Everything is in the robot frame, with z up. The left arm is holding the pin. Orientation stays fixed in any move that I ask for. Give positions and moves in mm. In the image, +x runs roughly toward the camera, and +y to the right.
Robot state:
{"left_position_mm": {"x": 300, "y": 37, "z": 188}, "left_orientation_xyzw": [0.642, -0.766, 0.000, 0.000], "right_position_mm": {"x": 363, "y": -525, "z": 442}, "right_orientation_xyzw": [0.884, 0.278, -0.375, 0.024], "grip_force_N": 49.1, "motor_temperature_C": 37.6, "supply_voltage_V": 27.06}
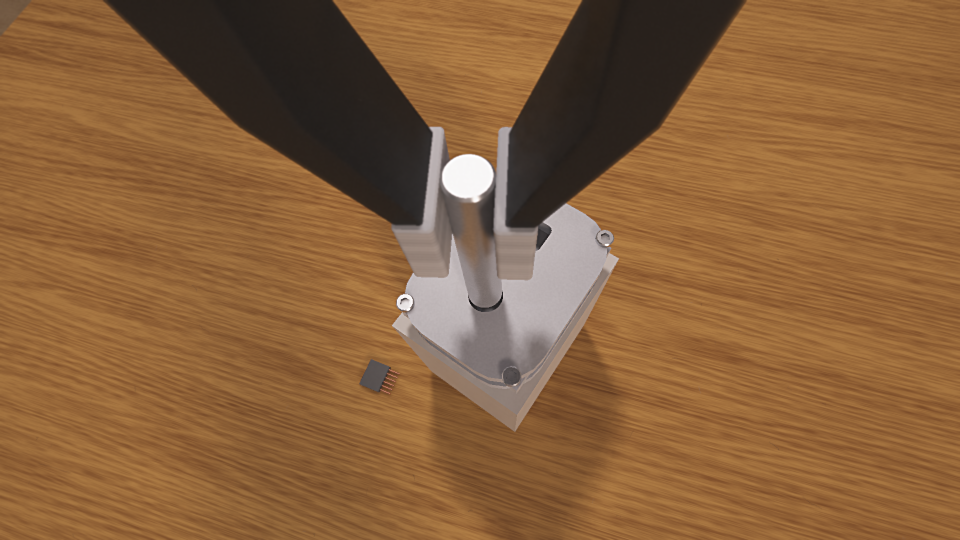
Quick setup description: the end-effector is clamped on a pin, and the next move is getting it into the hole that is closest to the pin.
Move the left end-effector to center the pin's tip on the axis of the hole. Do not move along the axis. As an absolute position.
{"x": 300, "y": 37, "z": 188}
